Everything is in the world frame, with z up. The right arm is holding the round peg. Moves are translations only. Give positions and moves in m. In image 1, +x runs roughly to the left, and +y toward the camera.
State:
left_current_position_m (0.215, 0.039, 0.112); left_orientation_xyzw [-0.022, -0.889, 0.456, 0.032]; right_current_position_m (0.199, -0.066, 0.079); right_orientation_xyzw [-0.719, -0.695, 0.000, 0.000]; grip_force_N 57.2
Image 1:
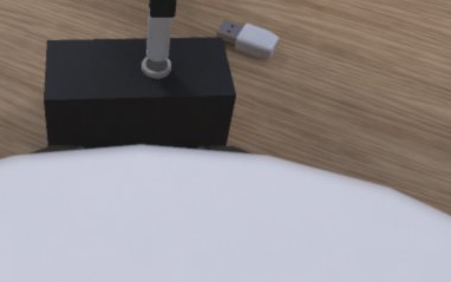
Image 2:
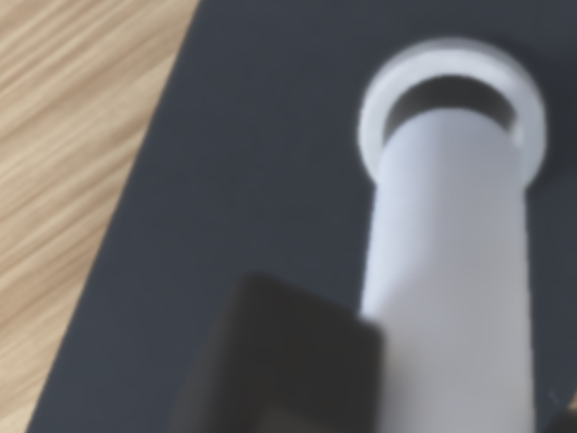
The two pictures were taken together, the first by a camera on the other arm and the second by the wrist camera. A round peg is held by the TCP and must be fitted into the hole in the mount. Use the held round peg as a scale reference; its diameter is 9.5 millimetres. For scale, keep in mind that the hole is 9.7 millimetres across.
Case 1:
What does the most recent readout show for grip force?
57.2 N
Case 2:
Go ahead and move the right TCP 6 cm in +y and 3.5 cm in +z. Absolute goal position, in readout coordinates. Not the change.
(0.199, -0.006, 0.114)
